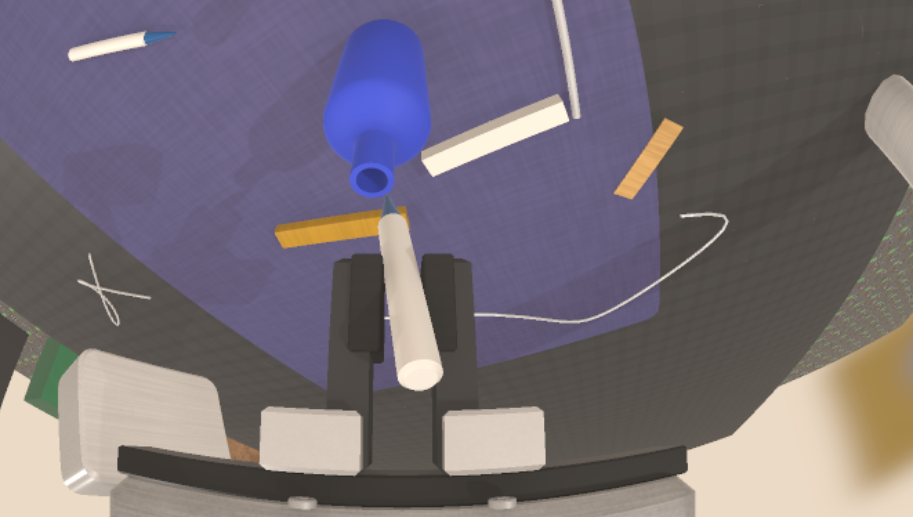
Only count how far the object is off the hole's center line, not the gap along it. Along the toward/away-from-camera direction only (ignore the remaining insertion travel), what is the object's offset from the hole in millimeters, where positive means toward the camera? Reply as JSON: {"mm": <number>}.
{"mm": -5}

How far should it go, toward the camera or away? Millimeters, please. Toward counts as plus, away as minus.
+5 mm

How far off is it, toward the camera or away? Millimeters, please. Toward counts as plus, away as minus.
-5 mm

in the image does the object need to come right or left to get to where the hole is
left

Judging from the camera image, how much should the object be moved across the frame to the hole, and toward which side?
5 mm toward the left

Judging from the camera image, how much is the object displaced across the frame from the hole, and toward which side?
5 mm toward the right

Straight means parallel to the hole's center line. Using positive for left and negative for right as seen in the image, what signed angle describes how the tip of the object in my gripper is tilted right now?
5°

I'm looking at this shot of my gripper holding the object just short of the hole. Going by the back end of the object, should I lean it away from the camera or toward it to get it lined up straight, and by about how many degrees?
Away from the camera, 17°

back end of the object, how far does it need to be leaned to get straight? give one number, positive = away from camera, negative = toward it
+17°

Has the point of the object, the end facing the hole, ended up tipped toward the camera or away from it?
Away from it
